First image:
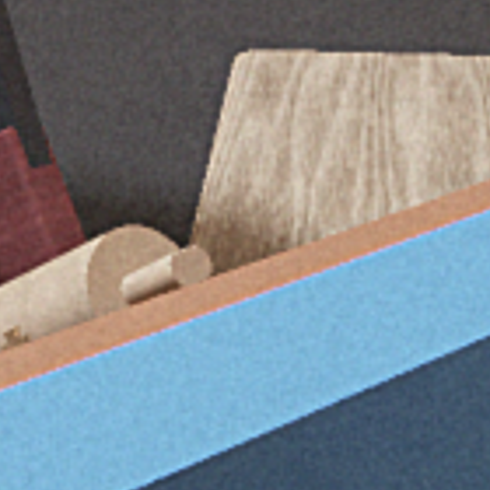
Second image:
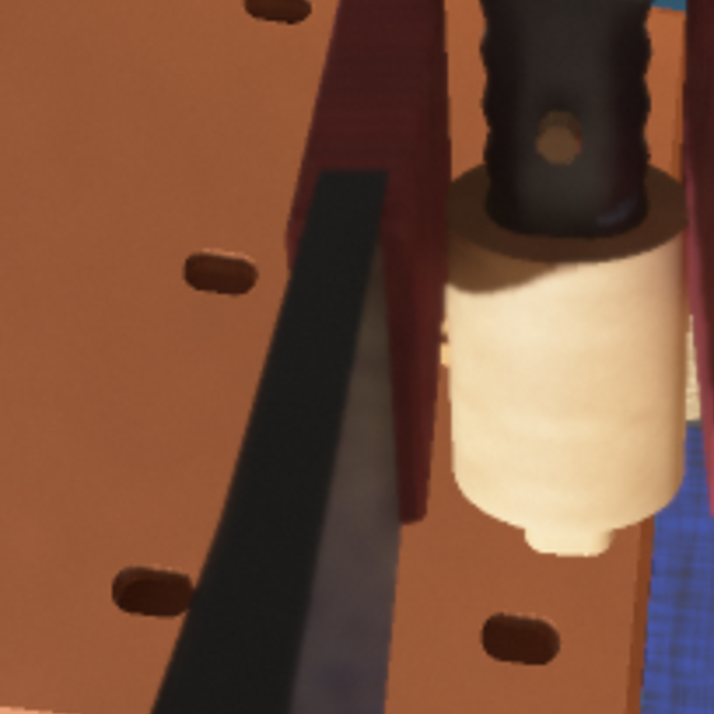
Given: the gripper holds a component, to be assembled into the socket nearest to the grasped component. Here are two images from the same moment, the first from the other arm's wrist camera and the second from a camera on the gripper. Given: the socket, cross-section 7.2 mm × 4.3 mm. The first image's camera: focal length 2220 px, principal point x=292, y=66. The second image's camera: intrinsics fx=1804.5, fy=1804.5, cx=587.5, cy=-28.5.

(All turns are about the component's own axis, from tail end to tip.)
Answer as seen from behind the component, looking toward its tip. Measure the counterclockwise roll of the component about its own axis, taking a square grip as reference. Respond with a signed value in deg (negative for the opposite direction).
-6
